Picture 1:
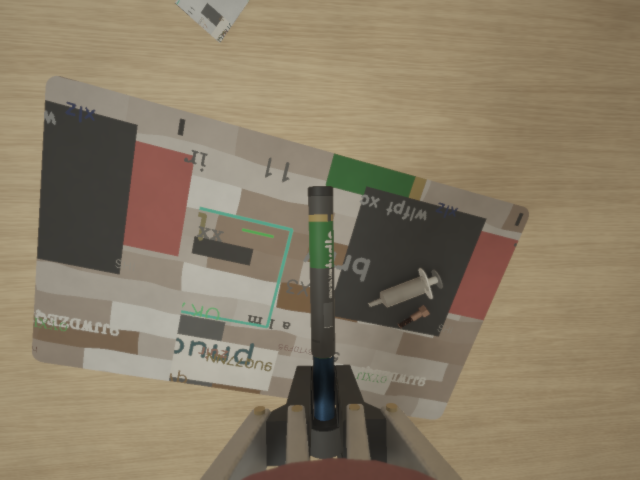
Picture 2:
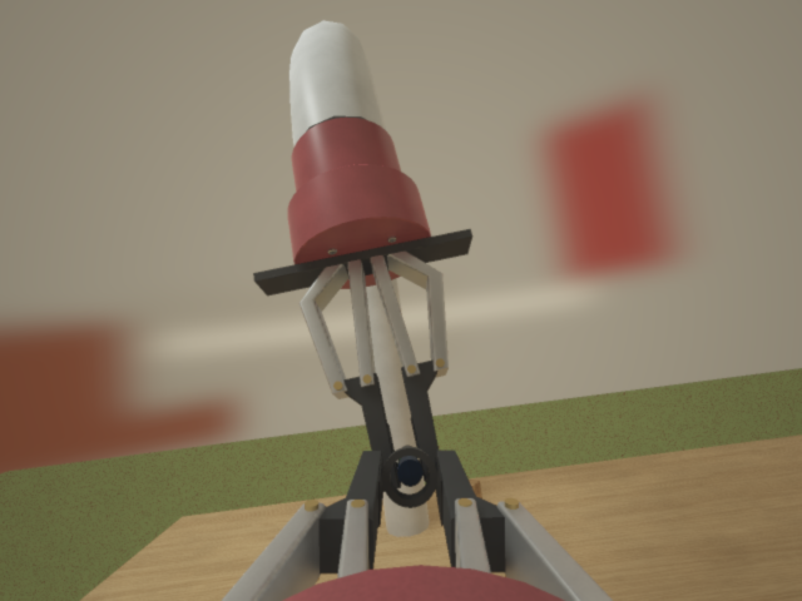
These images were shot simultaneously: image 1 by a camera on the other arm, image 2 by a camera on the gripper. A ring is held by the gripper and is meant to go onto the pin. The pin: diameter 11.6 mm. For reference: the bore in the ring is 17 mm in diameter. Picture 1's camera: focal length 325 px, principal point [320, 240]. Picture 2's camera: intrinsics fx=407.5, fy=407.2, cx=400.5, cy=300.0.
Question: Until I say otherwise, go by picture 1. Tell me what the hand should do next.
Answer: It's lined up and straight, so guide it straight on.
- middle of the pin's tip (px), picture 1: [324, 414]
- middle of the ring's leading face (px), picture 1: [323, 417]
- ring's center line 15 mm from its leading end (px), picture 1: [324, 443]
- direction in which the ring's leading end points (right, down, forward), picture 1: [-0.02, -1.00, -0.08]
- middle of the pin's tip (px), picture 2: [410, 473]
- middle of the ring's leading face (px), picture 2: [409, 473]
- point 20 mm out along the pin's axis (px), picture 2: [410, 478]
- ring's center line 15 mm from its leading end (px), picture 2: [409, 477]
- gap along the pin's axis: 2 mm
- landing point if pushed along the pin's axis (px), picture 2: [409, 472]
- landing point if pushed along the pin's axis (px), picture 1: [323, 414]
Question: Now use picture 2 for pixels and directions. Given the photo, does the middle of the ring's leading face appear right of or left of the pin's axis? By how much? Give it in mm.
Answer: 0 mm
